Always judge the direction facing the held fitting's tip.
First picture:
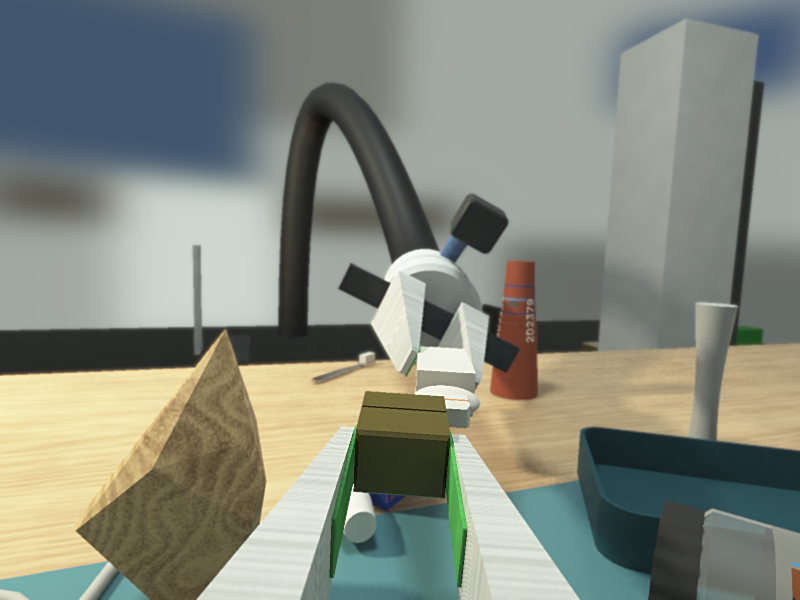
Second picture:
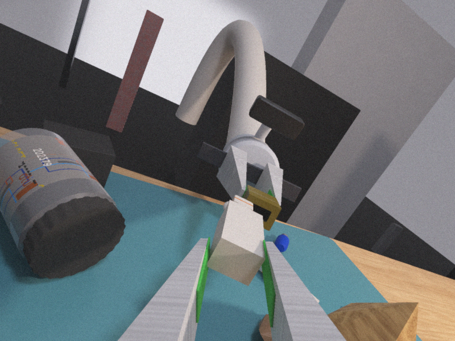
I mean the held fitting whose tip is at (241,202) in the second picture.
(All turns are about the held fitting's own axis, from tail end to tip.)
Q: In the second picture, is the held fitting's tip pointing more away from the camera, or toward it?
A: away
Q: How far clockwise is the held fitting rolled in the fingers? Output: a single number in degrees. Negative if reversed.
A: -24
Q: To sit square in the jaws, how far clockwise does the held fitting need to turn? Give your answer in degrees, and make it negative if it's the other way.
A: +24
